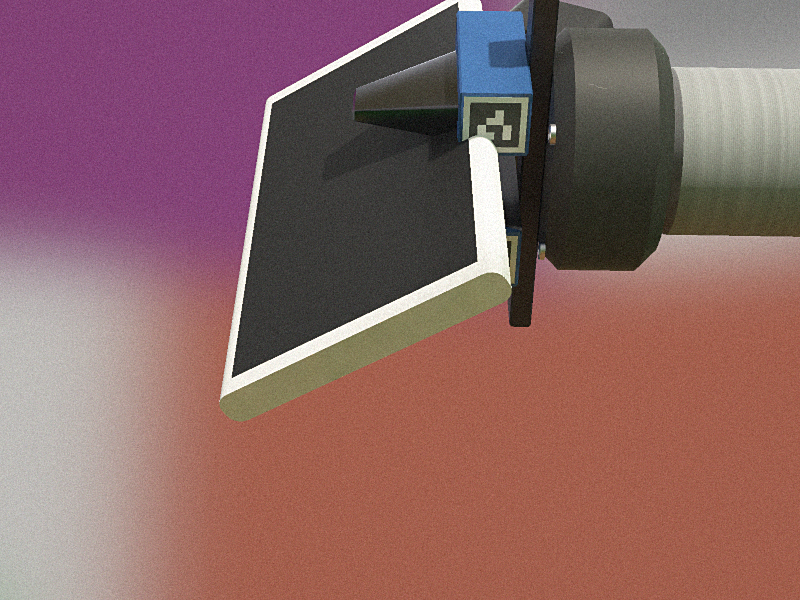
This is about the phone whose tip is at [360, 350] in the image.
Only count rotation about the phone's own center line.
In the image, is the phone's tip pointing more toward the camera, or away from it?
Toward
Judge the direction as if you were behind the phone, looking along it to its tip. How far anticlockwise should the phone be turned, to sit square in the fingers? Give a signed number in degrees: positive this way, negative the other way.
+31.6
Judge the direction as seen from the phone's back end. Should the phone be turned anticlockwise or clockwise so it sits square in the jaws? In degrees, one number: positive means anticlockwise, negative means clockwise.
+31.6
